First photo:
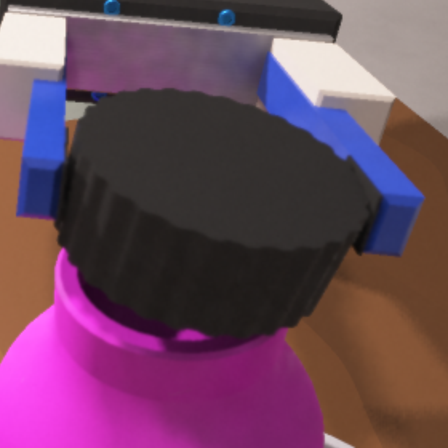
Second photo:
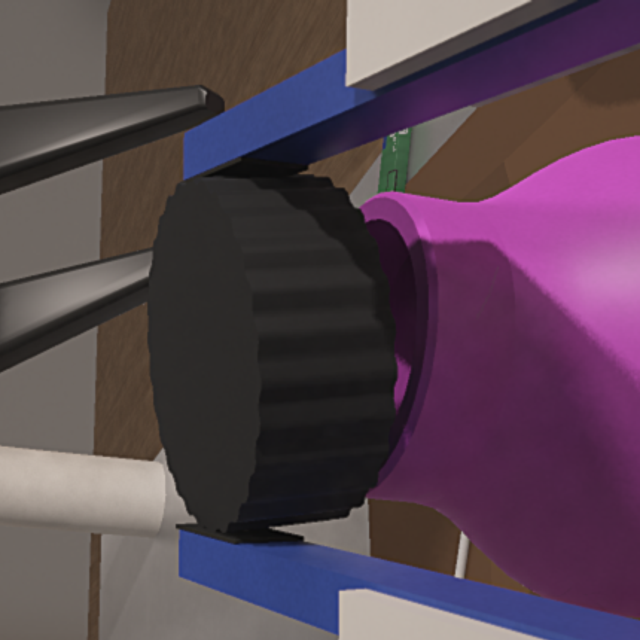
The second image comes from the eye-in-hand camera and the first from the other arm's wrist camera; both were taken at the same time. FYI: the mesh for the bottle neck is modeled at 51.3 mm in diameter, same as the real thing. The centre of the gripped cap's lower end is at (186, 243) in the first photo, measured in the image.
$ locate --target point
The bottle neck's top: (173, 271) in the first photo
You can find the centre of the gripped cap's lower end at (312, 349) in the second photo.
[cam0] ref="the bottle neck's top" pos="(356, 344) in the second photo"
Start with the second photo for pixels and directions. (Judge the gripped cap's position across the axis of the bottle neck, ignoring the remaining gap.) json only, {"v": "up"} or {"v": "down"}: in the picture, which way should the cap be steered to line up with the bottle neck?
{"v": "up"}

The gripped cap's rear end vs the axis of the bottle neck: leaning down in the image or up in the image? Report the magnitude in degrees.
Down, 10.5 deg

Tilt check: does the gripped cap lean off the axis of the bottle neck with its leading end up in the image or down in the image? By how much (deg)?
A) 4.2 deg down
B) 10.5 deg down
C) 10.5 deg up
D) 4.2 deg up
C

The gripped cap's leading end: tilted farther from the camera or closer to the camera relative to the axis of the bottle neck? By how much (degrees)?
Farther, 3.5 deg
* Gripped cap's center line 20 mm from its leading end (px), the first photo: (219, 161)
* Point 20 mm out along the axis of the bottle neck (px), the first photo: (186, 194)
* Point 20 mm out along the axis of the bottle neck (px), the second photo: (243, 329)
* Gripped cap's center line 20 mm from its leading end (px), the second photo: (198, 357)
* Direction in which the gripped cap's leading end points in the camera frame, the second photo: [0.96, -0.08, 0.26]
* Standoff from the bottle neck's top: 8 mm
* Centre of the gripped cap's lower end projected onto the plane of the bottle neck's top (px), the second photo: (355, 354)
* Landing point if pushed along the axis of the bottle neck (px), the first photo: (181, 271)
